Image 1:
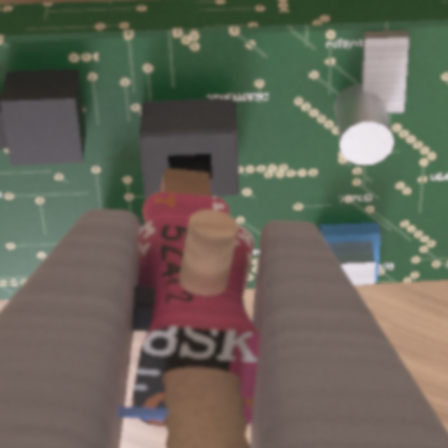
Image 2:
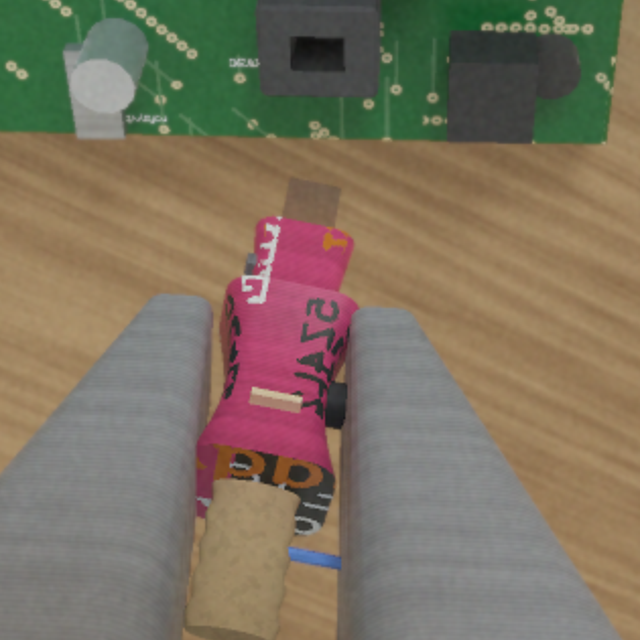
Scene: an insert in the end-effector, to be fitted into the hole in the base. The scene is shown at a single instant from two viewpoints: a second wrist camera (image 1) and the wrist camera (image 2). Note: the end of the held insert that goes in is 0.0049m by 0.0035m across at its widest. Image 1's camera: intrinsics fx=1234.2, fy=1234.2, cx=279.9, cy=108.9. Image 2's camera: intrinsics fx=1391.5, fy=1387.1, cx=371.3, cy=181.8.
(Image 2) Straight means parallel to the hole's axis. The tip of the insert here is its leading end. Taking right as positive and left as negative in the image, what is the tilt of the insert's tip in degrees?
2°
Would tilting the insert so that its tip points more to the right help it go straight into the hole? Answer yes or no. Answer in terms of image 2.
no
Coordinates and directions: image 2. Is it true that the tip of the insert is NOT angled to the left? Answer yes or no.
yes
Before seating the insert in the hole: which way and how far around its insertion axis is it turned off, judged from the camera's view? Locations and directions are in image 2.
clockwise 12°
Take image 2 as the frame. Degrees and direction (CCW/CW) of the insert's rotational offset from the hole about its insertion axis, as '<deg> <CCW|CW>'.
12 CW
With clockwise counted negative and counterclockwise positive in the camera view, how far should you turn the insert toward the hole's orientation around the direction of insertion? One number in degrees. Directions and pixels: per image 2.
+12°
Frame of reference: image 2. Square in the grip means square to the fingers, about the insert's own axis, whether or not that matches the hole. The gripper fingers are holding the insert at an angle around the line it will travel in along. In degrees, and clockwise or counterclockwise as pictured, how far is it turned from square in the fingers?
6 degrees, clockwise
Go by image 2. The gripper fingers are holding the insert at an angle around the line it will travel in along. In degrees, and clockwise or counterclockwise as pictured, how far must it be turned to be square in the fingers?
6 degrees, counterclockwise
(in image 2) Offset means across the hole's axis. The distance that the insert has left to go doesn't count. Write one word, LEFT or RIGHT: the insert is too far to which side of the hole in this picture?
RIGHT
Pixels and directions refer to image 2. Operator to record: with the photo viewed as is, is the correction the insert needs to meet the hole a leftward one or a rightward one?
Leftward
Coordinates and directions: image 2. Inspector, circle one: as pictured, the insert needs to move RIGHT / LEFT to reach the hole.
Left
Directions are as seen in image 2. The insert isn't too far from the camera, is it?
Yes, it is.
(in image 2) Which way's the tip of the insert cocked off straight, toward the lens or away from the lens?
Toward
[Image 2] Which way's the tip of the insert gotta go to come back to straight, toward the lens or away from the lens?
Away
